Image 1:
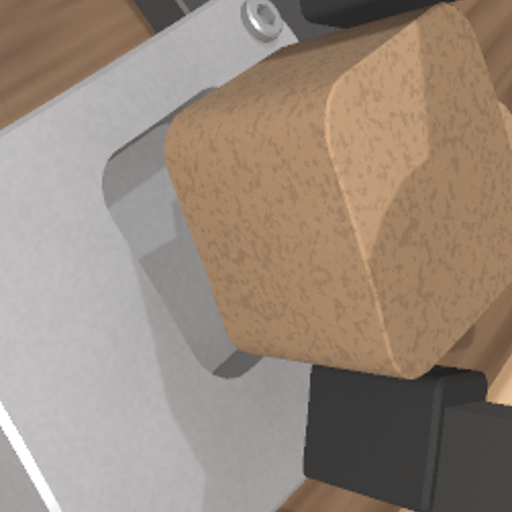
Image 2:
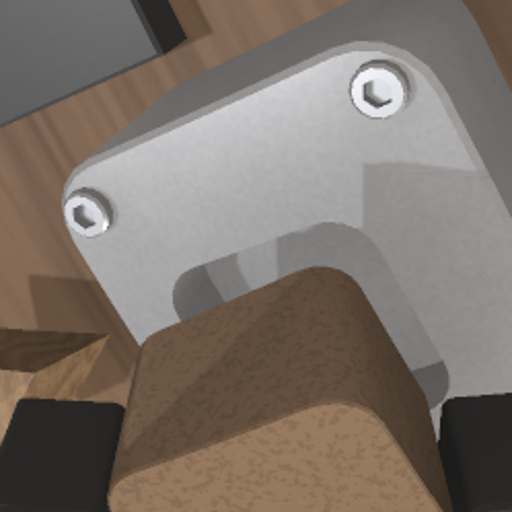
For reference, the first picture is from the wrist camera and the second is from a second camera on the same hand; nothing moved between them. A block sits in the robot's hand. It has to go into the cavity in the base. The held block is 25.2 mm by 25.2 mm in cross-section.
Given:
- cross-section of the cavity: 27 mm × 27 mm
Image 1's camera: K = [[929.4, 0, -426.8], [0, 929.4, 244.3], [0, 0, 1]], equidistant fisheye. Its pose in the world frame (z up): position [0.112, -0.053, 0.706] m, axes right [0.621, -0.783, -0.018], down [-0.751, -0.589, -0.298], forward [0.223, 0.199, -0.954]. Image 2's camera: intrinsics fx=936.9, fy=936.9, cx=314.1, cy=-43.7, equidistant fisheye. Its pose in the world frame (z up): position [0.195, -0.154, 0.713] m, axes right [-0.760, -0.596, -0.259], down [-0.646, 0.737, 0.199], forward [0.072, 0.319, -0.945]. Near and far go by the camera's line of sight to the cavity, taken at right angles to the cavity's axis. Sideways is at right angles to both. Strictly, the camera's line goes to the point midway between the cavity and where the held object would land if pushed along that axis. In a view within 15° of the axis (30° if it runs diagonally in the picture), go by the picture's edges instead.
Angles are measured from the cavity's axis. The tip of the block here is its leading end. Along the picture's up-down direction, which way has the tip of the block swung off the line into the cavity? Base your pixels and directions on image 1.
Upward
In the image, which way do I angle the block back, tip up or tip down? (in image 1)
Tip down
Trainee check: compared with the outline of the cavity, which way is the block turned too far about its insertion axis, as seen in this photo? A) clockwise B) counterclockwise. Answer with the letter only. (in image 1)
A
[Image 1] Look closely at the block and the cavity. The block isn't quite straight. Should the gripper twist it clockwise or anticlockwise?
anticlockwise
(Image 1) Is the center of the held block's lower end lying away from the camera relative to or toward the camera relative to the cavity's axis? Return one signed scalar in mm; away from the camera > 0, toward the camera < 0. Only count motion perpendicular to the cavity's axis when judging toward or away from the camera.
0.1
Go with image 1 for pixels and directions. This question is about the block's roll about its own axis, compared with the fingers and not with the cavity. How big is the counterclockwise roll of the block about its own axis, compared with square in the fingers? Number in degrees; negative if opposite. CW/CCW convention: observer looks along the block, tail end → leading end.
26.8
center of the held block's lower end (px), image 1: [278, 195]
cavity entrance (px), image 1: [228, 224]
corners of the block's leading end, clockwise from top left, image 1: [148, 130], [303, 32], [380, 251], [236, 371]
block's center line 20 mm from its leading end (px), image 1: [425, 185]
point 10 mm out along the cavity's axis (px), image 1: [284, 191]
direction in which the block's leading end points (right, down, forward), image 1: [0.00, 0.00, 1.00]
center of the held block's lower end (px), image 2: [285, 388]
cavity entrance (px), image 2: [307, 343]
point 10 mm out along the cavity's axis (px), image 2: [282, 395]
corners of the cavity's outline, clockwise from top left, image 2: [155, 280], [355, 207], [465, 400], [267, 452]
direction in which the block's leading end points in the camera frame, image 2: [-0.04, -0.19, 0.98]
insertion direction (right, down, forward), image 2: [0.26, -0.20, 0.95]
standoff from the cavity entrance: 8.8 mm
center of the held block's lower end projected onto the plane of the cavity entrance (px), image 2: [307, 342]
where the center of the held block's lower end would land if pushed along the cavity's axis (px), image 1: [229, 224]
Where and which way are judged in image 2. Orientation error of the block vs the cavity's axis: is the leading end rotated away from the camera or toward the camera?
away
